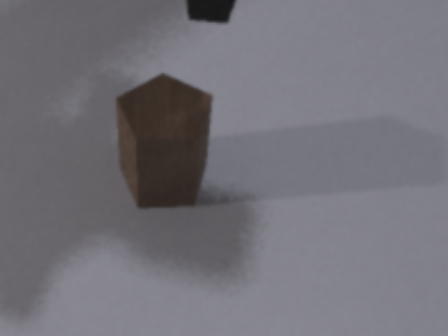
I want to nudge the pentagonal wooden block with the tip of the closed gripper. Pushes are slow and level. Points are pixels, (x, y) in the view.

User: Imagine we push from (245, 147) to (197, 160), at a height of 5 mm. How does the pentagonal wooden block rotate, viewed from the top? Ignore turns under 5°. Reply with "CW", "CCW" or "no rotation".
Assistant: no rotation
